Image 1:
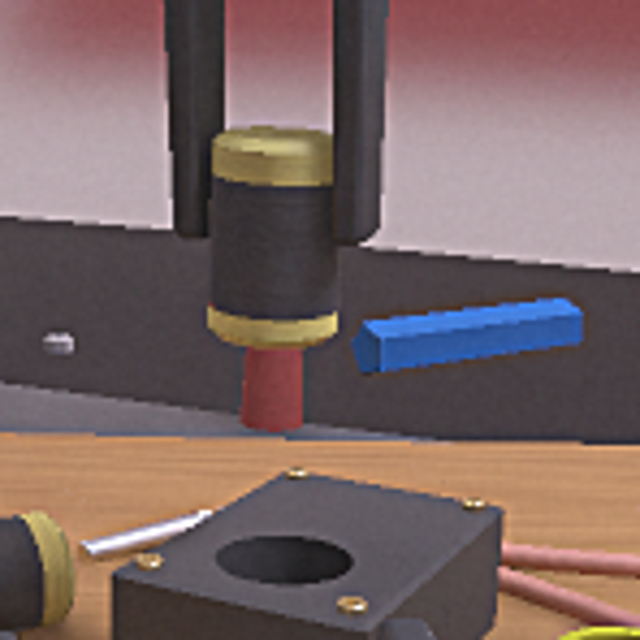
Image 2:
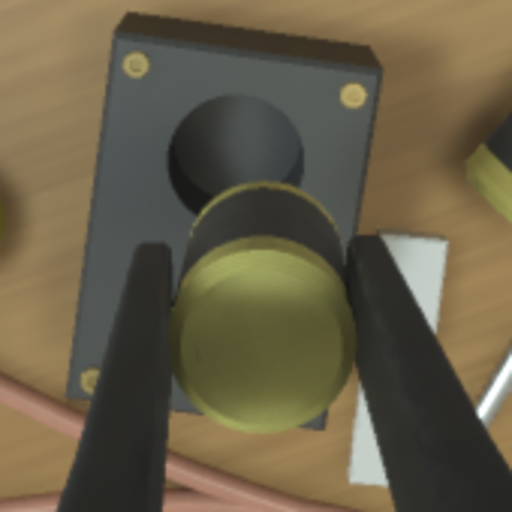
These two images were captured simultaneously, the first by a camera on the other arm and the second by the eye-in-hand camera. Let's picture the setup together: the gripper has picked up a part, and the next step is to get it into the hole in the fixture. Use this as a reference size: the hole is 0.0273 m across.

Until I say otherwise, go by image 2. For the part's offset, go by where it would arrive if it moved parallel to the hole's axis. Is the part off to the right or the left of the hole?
It's off to the right.

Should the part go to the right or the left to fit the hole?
It should go to the left.

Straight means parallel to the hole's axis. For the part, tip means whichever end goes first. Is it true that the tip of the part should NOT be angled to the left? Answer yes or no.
no

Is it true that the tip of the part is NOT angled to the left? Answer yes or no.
yes

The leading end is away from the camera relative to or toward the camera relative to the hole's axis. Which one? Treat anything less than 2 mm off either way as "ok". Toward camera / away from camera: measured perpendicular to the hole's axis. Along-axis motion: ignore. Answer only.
away
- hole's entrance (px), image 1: (284,559)
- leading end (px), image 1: (271,334)
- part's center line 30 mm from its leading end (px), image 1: (278,179)
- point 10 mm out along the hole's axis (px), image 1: (286,511)
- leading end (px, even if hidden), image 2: (265,253)
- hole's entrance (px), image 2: (235,161)
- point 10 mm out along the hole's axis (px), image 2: (235,176)
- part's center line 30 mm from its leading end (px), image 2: (262,323)
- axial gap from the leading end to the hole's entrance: 44.0 mm
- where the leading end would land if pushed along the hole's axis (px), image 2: (261,177)
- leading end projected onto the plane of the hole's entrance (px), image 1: (264,550)
